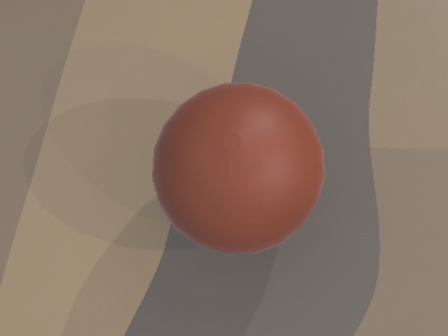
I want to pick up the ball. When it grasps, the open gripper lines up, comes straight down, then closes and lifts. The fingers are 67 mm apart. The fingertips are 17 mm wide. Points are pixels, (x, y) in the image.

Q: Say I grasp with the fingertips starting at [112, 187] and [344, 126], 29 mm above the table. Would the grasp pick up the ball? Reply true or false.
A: true
